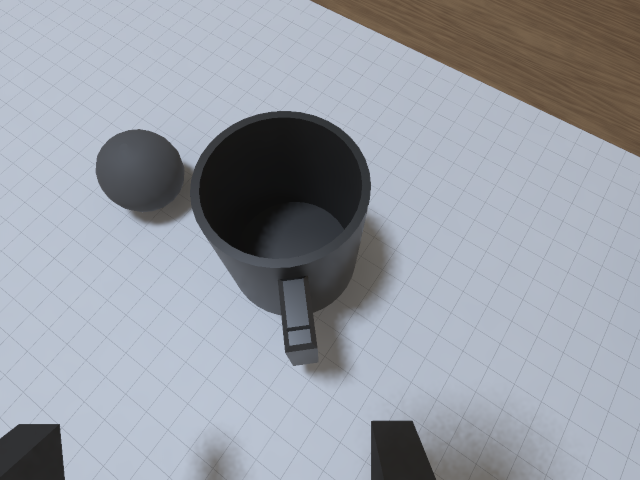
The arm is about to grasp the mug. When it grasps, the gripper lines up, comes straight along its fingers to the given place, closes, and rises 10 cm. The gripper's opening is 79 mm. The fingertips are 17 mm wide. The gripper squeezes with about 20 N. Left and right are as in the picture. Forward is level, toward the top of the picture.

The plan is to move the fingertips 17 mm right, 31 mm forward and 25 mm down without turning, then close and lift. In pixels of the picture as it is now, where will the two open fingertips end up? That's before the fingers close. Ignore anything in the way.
(177, 345) and (406, 343)

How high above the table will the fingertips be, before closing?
75 mm

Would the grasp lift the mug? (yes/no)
no

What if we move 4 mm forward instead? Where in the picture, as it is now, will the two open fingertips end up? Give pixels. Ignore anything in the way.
(67, 435) and (369, 432)

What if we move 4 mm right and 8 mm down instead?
(96, 451) and (382, 448)
